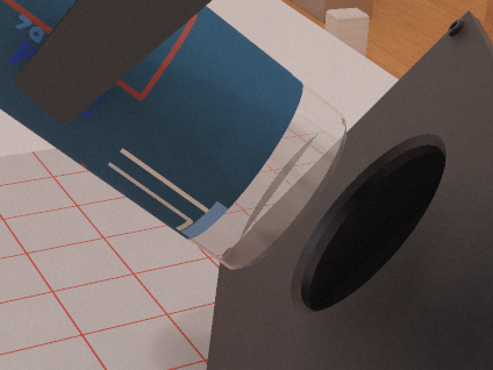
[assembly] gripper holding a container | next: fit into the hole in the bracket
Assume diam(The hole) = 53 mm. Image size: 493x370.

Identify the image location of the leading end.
(289, 194)

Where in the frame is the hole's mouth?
(364, 221)

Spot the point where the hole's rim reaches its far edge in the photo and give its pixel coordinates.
(338, 201)

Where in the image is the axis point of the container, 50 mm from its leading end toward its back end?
(127, 74)

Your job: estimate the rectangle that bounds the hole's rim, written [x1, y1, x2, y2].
[296, 140, 440, 305]

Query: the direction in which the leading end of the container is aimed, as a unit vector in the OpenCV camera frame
[0.77, 0.55, 0.32]

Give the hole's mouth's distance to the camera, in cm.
26.8 cm

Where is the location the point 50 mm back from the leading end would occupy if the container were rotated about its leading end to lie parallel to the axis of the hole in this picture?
(133, 66)

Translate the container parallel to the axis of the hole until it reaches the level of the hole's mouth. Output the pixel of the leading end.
(344, 239)

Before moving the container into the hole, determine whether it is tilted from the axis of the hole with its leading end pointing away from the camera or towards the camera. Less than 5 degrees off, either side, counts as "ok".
ok

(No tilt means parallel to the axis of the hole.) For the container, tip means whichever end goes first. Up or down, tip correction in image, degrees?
Down 3°

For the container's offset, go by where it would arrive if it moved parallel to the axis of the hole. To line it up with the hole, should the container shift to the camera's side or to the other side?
the camera's side

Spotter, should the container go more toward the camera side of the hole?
Yes
